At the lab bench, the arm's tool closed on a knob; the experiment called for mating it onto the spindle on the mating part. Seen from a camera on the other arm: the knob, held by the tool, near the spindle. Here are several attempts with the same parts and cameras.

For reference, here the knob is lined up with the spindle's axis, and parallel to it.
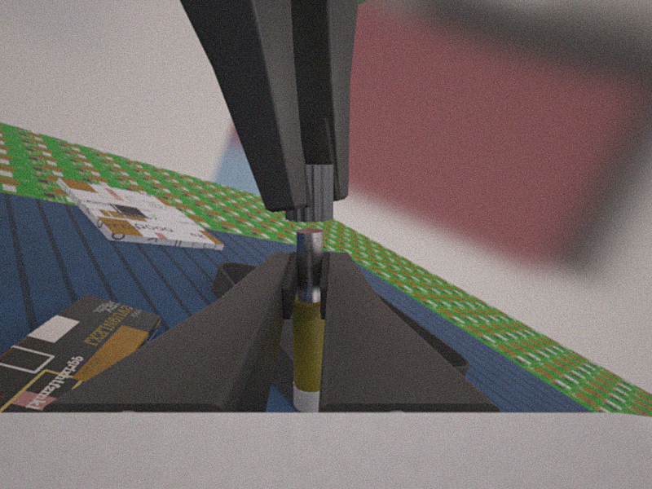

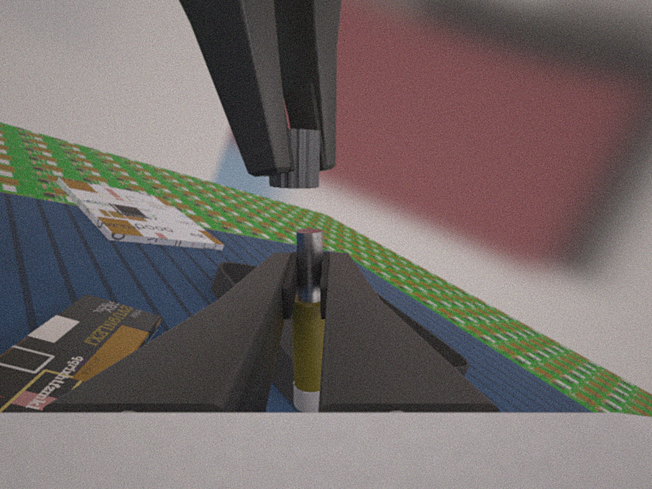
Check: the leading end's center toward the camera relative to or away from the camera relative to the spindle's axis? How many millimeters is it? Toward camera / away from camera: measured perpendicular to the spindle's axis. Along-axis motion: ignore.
0.5 mm toward
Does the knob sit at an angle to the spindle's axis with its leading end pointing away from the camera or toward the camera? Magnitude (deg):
1 degree away

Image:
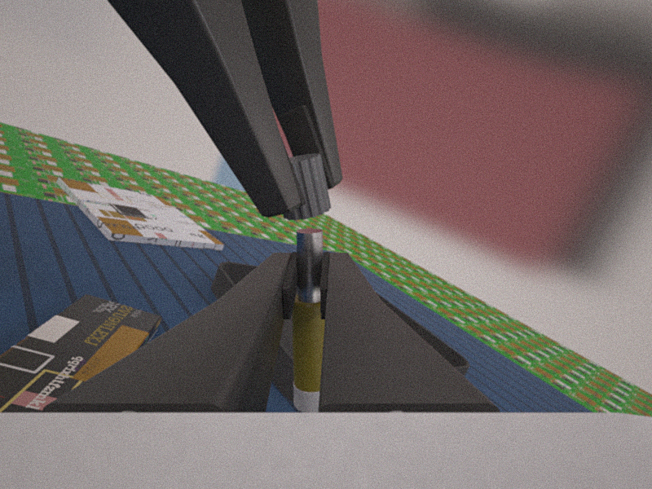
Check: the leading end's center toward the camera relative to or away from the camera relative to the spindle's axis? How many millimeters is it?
1.2 mm toward
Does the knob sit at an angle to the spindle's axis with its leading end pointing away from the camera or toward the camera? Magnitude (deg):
7 degrees away

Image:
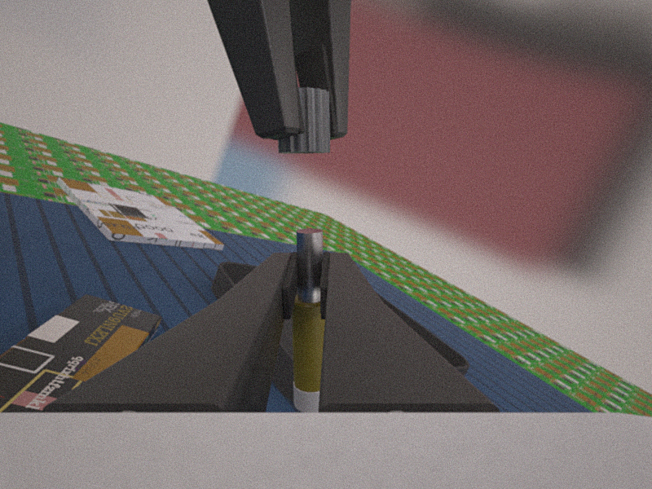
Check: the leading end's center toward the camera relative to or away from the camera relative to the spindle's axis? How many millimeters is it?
3.9 mm toward
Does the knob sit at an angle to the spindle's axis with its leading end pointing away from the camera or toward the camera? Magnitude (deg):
2 degrees toward

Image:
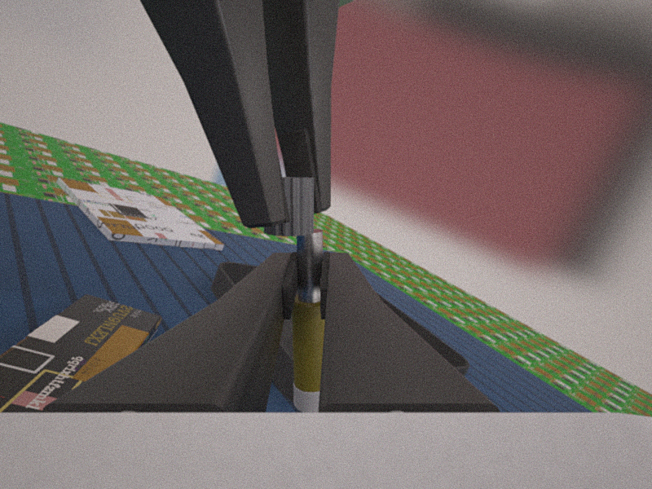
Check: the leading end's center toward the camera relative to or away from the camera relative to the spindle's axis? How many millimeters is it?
3.7 mm toward
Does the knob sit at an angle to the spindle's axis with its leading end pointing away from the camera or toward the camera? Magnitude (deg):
2 degrees toward

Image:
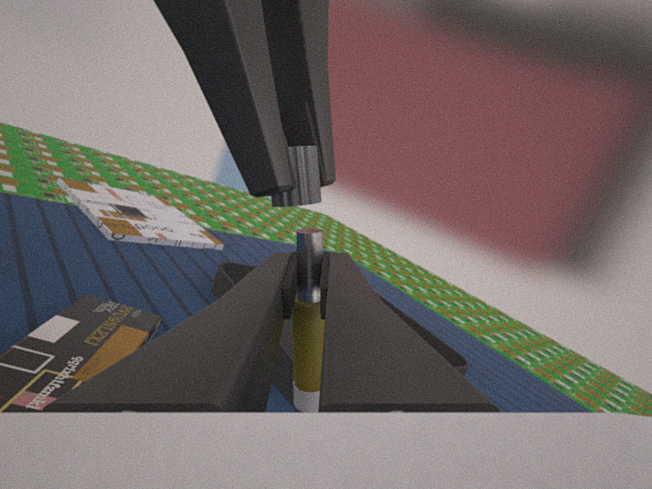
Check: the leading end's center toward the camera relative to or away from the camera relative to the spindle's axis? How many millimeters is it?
2.7 mm toward
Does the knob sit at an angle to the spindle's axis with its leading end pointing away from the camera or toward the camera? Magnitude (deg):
3 degrees toward

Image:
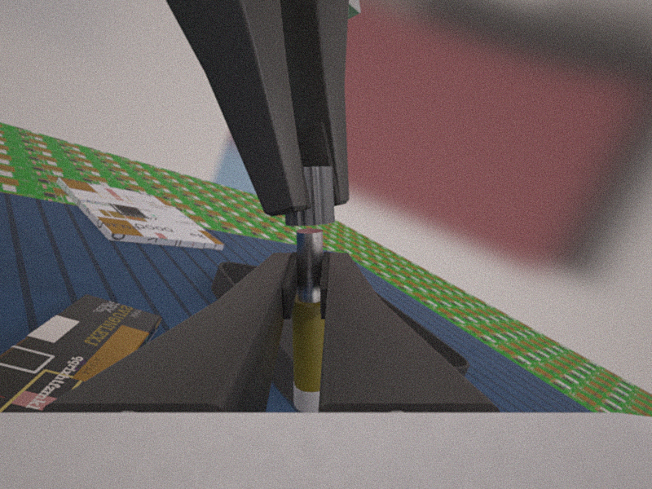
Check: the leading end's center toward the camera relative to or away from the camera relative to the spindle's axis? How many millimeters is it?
4.3 mm toward
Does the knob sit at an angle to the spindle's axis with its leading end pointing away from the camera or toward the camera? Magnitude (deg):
5 degrees toward

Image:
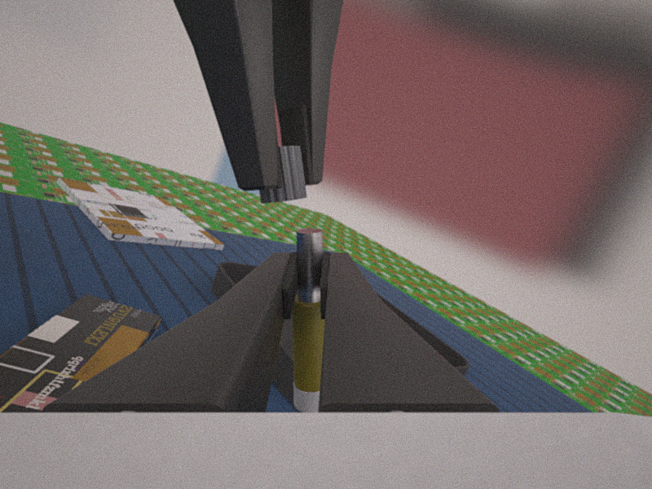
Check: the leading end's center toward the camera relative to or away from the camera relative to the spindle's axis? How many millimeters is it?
7.9 mm away
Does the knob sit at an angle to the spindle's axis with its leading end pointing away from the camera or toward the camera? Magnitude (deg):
4 degrees toward
